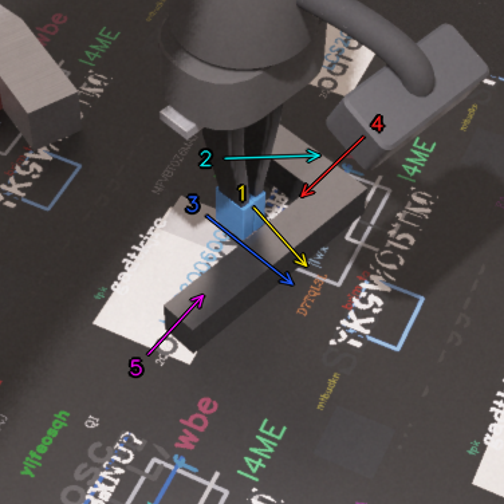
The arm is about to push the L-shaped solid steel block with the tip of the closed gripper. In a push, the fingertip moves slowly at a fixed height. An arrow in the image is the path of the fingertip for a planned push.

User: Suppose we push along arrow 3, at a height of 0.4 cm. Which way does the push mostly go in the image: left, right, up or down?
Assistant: right

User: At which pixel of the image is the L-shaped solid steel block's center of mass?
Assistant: (272, 223)

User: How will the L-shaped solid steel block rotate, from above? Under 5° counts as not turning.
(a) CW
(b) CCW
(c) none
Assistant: b
